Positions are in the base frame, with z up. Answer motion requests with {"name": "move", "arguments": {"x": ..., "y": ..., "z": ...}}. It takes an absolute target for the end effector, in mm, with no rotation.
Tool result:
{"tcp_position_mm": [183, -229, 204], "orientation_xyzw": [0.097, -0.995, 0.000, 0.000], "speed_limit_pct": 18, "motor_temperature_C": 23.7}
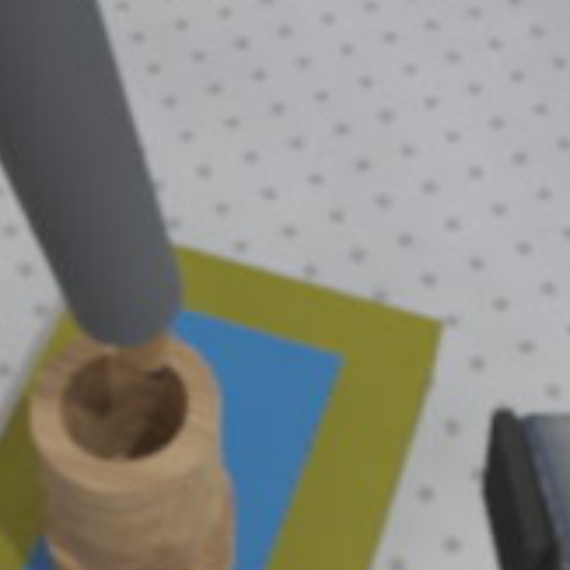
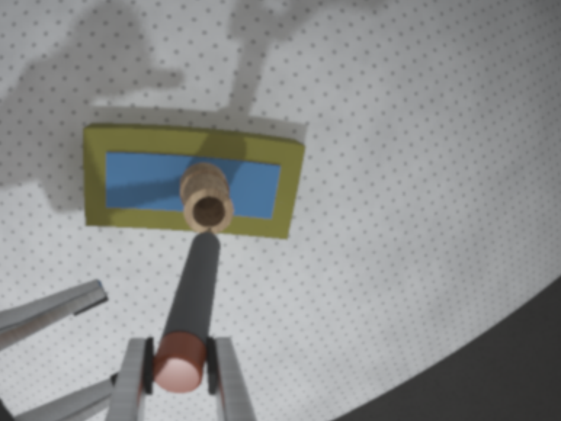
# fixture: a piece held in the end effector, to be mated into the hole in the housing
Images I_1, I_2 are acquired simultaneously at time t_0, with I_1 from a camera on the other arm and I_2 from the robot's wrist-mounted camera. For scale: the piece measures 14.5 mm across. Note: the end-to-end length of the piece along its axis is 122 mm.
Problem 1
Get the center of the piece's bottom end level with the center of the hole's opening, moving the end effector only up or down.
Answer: {"name": "move", "arguments": {"x": 183, "y": -229, "z": 193}}
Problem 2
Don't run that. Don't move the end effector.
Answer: {"name": "move", "arguments": {"x": 183, "y": -229, "z": 204}}
